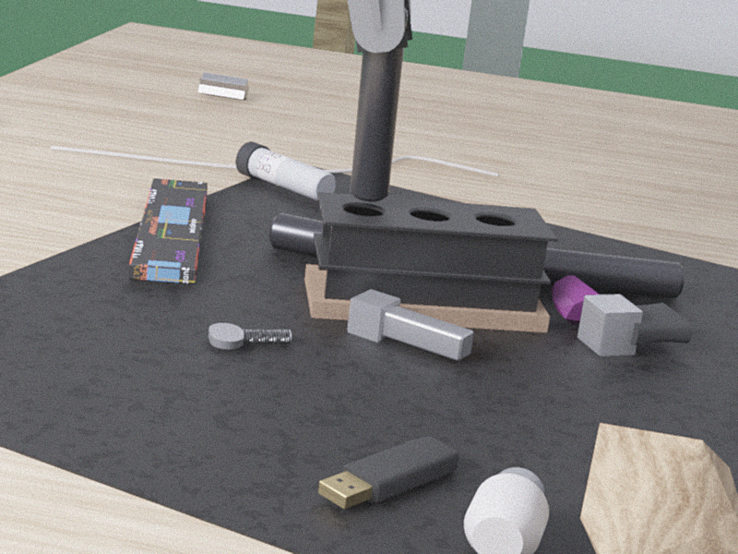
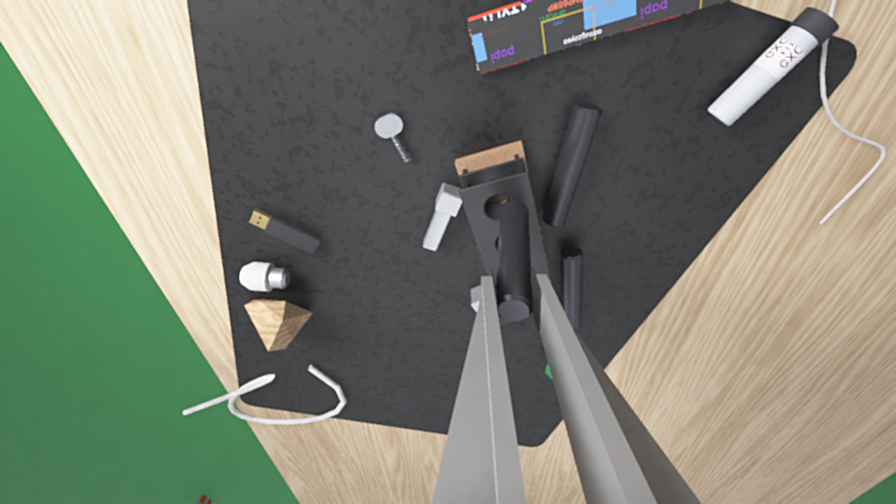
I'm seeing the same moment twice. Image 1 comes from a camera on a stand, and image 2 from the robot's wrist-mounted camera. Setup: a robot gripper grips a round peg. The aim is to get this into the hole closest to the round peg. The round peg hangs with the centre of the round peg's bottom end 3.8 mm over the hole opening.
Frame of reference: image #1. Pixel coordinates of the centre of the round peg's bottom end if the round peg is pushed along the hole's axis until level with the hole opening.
x=368, y=203
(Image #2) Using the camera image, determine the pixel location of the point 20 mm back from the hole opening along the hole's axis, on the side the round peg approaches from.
x=501, y=225
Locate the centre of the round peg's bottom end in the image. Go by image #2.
x=514, y=210
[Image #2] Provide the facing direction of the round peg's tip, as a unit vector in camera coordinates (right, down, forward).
[0.14, -0.61, 0.78]
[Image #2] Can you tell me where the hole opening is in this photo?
x=498, y=207
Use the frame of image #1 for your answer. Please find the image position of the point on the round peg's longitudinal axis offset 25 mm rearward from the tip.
x=374, y=141
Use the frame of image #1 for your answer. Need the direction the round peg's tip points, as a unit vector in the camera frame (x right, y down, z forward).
[-0.09, 0.89, 0.45]
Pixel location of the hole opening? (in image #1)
x=363, y=209
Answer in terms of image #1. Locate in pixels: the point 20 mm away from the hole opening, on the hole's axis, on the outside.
x=368, y=164
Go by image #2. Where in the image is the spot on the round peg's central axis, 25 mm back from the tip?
x=514, y=234
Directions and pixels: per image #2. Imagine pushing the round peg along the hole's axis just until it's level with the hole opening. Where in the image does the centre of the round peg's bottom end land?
x=513, y=207
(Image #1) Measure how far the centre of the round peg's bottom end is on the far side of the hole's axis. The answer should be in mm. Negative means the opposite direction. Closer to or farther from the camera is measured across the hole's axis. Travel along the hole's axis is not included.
9
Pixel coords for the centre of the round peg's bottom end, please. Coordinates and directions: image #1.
x=369, y=195
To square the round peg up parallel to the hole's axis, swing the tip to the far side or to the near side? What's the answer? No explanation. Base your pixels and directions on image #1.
Near side
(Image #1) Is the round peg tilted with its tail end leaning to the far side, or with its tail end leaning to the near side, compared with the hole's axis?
Near side
